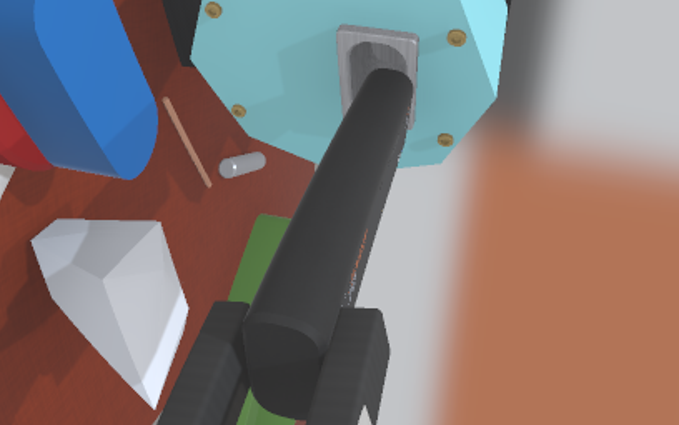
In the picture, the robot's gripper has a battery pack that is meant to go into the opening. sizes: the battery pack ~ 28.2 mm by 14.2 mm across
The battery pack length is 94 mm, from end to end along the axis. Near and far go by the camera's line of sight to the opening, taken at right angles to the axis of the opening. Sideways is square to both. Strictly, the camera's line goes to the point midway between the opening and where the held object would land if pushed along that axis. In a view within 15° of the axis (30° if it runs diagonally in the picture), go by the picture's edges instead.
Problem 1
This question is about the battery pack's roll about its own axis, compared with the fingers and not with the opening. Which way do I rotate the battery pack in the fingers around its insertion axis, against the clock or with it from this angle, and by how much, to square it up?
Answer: Against the clock, 14°
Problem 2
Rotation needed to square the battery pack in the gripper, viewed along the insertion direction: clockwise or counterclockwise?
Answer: Counterclockwise
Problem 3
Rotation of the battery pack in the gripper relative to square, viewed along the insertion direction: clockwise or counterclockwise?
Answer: Clockwise
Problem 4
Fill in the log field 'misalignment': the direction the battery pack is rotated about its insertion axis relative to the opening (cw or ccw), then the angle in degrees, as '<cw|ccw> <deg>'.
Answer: cw 4
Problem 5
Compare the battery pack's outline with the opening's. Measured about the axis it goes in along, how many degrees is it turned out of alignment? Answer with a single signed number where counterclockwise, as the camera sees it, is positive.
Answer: -4 degrees
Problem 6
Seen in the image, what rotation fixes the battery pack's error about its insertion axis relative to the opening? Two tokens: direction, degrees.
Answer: anticlockwise 4
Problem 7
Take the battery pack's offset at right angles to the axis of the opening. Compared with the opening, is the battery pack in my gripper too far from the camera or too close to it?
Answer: It's too far from the camera.
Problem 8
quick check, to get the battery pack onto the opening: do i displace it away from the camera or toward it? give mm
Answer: toward the camera, 5.2 mm
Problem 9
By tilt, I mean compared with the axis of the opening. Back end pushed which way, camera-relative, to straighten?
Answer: Away from the camera.
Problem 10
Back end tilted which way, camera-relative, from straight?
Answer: Toward the camera.
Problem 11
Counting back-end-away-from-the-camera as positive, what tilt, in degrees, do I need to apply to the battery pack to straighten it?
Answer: 19 degrees
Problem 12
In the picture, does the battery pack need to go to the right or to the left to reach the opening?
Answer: It needs to go to the left.
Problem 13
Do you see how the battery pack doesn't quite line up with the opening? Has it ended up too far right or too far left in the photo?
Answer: It's ended up too far right.
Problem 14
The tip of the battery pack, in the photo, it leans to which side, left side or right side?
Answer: right
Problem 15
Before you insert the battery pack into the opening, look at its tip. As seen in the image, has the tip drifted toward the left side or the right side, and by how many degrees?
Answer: The right side, 4 degrees
